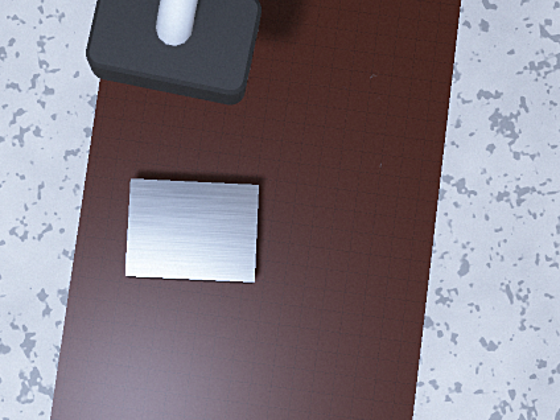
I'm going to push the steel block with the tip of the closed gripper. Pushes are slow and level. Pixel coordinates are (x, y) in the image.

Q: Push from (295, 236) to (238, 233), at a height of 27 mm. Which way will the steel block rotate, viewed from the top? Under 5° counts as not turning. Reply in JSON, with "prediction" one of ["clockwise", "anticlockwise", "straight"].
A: {"prediction": "straight"}
